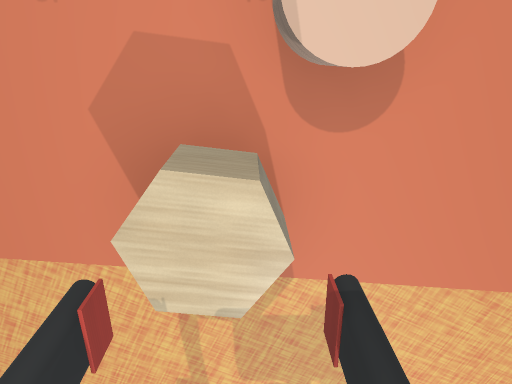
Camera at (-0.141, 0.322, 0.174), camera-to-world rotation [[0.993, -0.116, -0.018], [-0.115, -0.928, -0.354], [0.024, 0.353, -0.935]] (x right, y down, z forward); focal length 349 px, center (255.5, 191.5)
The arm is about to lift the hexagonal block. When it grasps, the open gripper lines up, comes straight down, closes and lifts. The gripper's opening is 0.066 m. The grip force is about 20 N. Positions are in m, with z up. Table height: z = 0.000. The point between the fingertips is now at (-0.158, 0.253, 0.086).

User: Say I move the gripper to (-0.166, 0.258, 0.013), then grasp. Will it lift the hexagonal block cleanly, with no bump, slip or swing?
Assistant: No

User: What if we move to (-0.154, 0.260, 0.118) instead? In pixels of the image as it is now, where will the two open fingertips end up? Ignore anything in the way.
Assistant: (64, 380) and (377, 372)
